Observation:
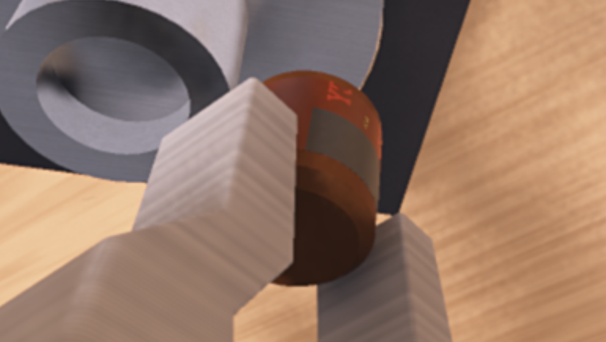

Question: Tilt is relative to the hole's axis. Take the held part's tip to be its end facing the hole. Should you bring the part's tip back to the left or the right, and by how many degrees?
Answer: The left, 5°
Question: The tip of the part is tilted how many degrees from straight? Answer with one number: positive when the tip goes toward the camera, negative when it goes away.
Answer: -2°
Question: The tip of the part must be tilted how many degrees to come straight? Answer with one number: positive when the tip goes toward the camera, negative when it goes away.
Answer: +2°
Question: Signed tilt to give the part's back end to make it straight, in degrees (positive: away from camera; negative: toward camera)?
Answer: +2°
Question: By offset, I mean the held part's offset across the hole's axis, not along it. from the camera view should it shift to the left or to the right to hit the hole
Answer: to the left
